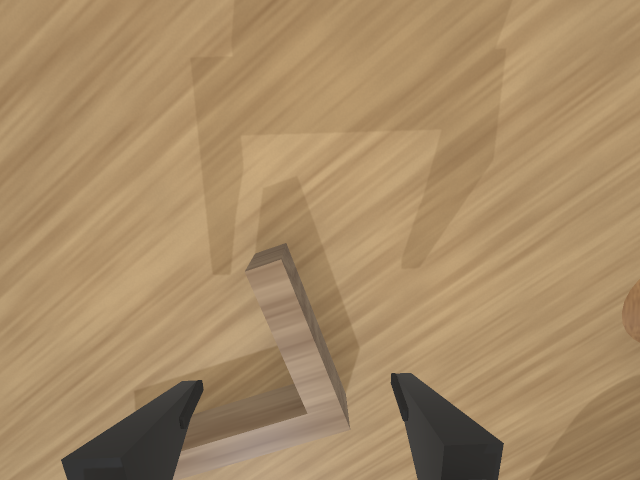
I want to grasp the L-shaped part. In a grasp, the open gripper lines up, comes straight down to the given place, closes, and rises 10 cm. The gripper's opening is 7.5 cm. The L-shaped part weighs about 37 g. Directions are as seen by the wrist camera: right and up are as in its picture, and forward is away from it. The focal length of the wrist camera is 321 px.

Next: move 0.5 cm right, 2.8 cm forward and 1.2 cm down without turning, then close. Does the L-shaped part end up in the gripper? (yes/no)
yes

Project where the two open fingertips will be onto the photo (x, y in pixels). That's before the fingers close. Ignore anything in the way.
(235, 382) and (389, 377)

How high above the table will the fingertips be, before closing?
0.6 cm
